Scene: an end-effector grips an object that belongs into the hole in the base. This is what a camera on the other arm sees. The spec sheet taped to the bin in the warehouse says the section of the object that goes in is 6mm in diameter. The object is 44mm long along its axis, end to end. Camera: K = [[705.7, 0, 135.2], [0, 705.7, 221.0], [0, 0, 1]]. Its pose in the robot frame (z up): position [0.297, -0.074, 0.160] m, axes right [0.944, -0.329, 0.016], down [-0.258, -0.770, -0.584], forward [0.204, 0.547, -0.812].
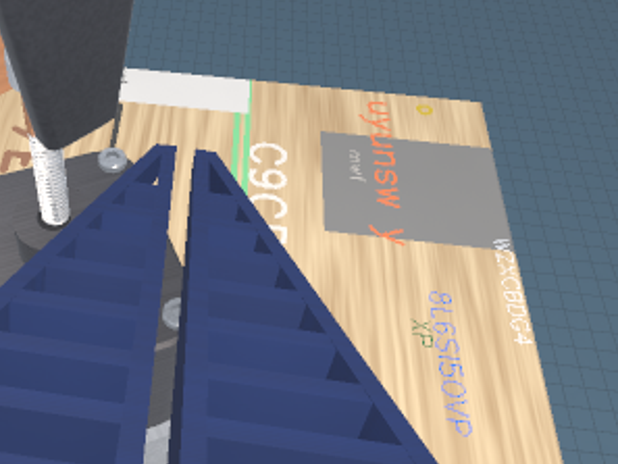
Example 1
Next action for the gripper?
It's lined up and straight, so slide it straight in.
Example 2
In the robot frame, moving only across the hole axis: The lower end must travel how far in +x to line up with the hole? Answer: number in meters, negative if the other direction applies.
0.000
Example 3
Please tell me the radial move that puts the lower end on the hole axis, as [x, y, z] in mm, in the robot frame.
[-0.4, 0.4, 0.0]
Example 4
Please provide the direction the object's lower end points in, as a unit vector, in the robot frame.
[0.01, 0.01, -1.00]
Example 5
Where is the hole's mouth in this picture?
(53, 216)
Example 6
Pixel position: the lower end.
(55, 214)
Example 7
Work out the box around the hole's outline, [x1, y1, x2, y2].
[36, 203, 70, 230]
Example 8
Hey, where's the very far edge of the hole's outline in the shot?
(52, 203)
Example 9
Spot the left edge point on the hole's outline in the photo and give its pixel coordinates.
(36, 219)
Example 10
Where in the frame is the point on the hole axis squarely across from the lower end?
(53, 213)
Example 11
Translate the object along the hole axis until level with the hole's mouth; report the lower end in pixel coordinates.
(56, 217)
